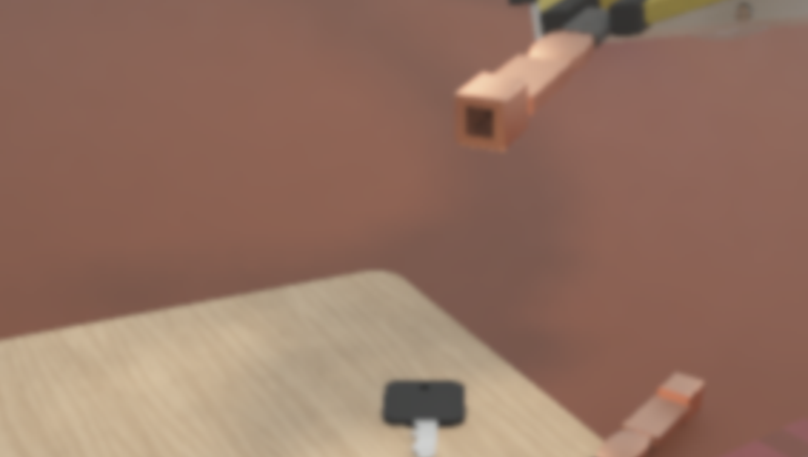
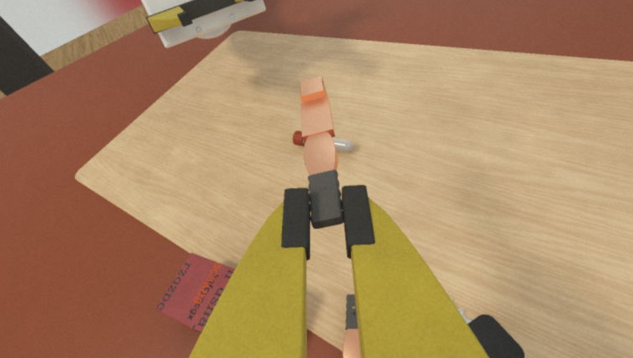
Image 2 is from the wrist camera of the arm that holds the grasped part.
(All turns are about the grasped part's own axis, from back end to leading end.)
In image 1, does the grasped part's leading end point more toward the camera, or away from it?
Toward
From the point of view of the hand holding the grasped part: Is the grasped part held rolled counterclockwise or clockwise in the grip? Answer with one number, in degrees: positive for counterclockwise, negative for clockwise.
12
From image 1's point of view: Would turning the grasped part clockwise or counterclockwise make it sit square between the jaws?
Counterclockwise
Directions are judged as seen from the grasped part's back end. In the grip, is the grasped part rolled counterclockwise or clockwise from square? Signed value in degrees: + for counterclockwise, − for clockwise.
12
